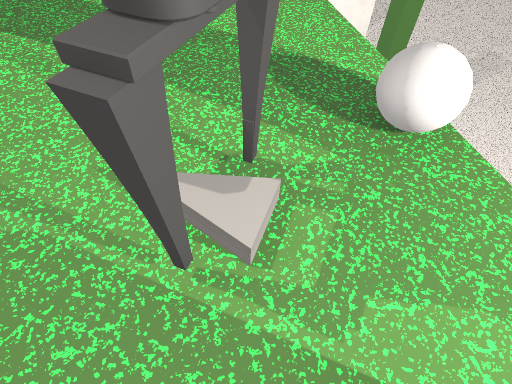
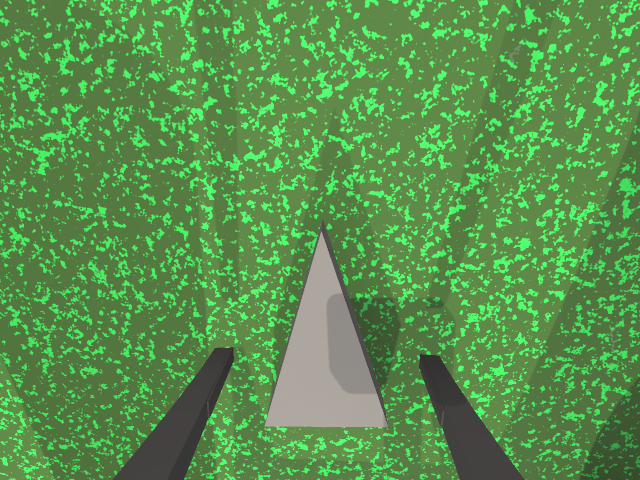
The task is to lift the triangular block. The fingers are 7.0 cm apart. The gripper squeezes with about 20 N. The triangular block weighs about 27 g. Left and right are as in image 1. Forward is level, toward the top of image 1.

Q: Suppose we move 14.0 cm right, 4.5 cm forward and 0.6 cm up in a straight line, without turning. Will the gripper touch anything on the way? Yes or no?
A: Yes
